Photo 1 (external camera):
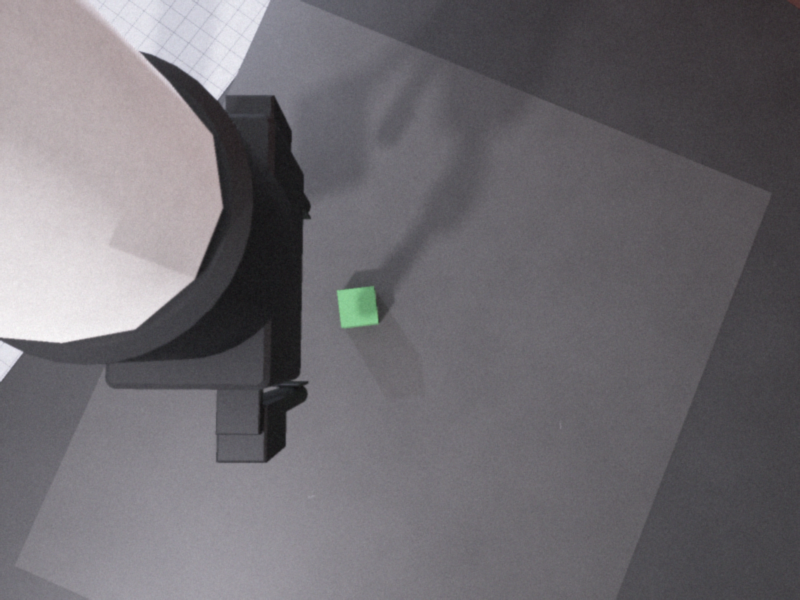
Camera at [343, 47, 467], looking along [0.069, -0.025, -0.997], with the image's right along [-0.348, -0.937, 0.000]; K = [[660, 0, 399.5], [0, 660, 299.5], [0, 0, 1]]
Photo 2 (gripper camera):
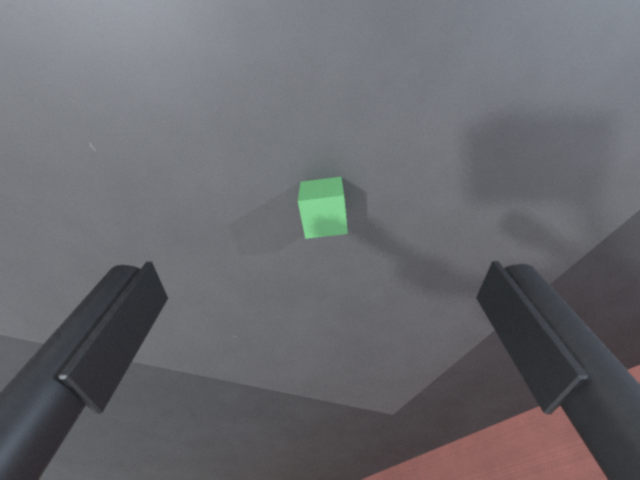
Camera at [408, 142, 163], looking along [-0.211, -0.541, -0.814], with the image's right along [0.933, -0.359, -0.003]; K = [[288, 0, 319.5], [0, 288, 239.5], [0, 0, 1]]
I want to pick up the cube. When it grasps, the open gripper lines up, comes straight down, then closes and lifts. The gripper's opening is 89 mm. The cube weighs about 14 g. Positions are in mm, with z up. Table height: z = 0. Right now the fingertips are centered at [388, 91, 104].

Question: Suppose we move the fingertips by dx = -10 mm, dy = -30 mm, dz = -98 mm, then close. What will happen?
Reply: It's held firmly, and lifts cleanly.
